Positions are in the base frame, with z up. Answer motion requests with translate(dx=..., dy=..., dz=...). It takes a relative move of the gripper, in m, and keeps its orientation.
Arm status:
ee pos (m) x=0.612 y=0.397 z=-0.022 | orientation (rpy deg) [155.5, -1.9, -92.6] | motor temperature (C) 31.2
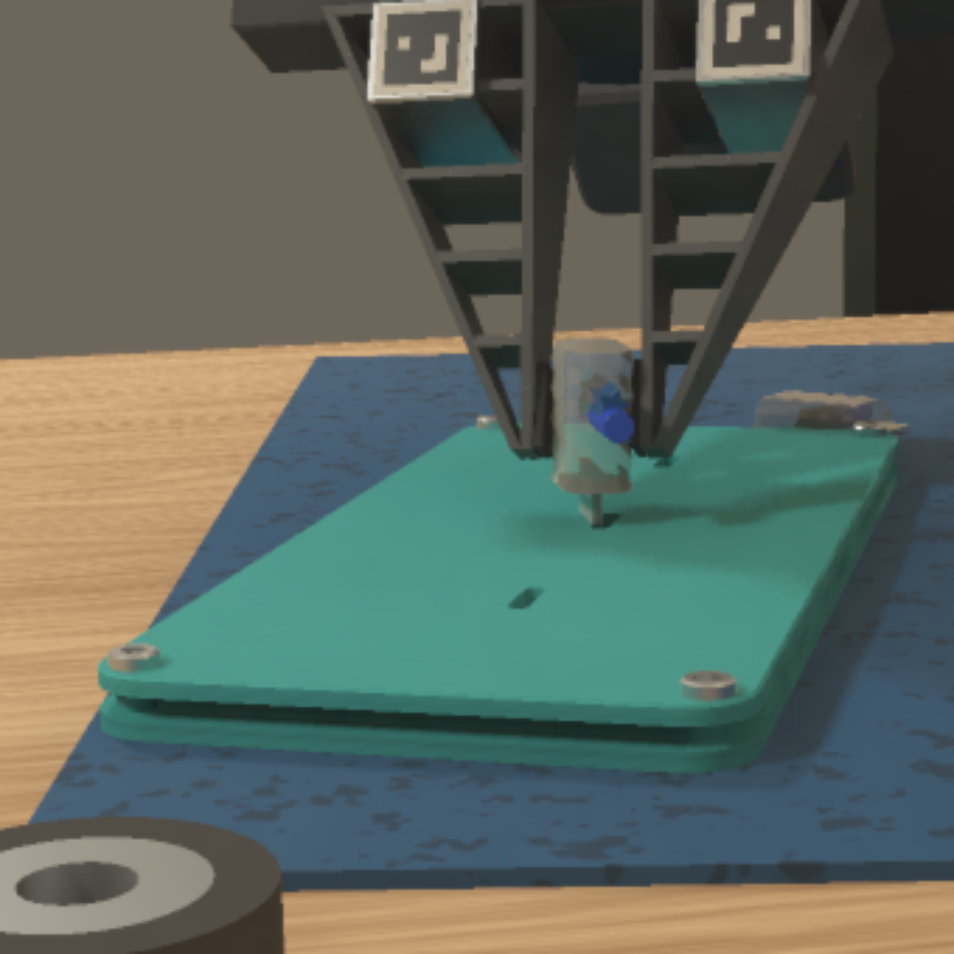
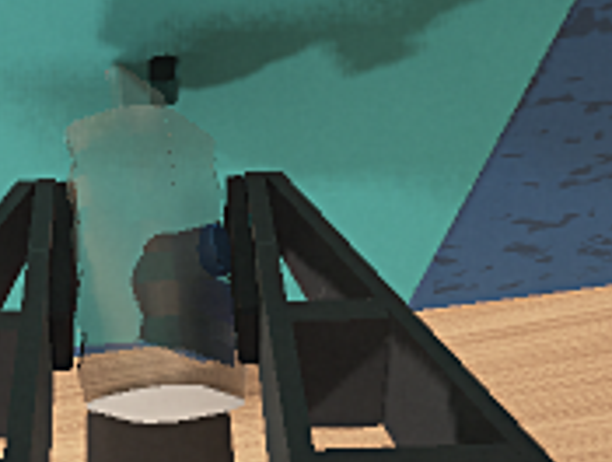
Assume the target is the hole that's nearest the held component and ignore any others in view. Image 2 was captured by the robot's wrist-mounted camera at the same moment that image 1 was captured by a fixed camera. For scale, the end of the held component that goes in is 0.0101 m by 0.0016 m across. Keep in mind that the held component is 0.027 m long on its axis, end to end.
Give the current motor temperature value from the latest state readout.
31.2 C

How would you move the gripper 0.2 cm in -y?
translate(dx=0.000, dy=-0.002, dz=0.000)
